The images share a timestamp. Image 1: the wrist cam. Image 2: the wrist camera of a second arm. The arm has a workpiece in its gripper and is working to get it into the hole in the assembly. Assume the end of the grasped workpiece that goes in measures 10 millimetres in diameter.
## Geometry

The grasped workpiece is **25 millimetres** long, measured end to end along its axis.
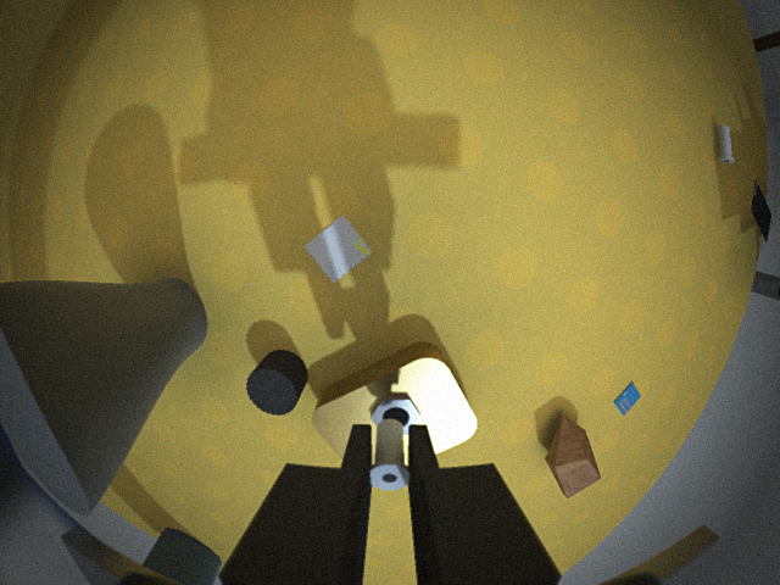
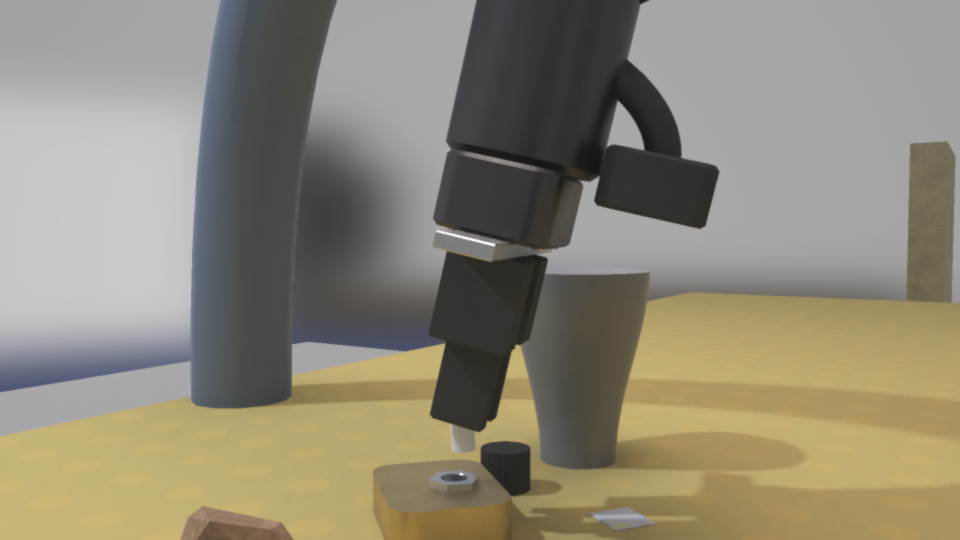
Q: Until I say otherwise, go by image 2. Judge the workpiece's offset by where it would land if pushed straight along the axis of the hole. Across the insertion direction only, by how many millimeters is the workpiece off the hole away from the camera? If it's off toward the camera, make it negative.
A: +1.5 mm
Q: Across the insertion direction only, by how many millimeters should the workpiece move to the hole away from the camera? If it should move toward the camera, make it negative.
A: -1.5 mm
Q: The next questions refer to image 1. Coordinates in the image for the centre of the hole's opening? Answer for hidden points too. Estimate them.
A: (395, 418)
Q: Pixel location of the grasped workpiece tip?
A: (389, 428)
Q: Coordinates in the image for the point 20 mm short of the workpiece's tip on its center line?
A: (389, 467)
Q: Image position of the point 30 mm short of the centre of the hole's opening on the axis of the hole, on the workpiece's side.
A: (397, 470)
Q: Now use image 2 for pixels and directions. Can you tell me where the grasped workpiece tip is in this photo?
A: (463, 449)
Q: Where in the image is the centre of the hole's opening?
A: (454, 477)
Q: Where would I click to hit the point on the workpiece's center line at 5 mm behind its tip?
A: (463, 437)
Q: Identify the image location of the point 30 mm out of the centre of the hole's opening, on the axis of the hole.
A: (454, 405)
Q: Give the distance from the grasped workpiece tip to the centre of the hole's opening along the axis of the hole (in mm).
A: 11.2 mm
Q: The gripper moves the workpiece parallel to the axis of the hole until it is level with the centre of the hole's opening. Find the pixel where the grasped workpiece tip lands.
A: (463, 476)
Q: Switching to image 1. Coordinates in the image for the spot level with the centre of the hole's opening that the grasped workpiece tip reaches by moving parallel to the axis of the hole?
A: (389, 411)
